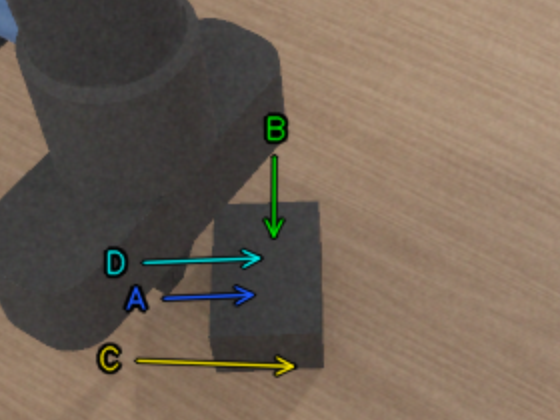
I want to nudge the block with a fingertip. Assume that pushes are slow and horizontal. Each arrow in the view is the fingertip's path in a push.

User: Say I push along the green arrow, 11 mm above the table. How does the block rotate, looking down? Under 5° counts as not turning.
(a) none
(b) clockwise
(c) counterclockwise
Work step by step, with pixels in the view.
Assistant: The push goes from (274, 156) to (273, 235).
In the view, it goes mostly down.
The center of mass is at (268, 285).
The push's line passes through the center of mass.
Pushing down, through the center of mass, slides it with almost no turn.
Answer: a
